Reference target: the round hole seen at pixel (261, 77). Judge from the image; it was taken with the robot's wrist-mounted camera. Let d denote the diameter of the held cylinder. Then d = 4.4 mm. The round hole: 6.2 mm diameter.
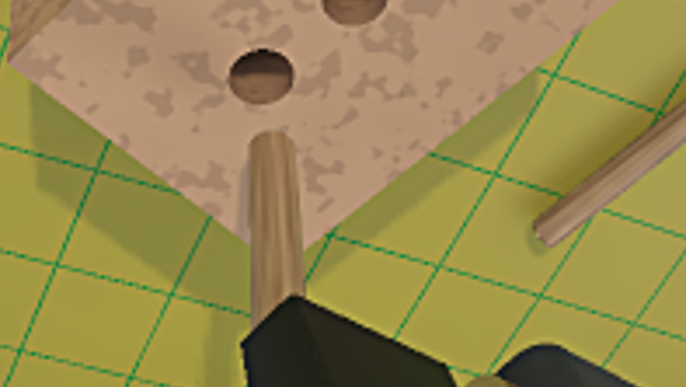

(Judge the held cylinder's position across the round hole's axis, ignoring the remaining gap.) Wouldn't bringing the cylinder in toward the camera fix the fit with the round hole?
Yes
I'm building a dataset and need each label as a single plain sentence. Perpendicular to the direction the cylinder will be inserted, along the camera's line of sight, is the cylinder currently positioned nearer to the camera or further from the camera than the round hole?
It is positioned further from the camera.
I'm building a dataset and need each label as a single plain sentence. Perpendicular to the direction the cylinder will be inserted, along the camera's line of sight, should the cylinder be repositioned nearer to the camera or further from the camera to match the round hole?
It should be repositioned nearer to the camera.
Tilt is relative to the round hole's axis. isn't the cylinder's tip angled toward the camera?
no
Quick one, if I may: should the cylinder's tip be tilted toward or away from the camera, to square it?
Toward
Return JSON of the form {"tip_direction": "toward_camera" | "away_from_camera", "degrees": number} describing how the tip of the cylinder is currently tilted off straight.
{"tip_direction": "away_from_camera", "degrees": 6}
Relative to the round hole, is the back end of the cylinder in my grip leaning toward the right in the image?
No
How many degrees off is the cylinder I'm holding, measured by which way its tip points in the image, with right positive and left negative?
3°
